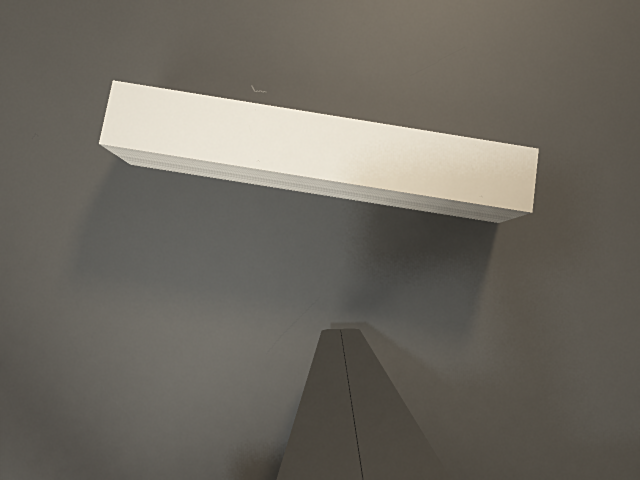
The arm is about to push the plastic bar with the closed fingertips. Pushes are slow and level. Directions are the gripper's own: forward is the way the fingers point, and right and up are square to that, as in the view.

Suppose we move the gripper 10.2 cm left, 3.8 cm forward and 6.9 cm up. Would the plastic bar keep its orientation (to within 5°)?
Yes.
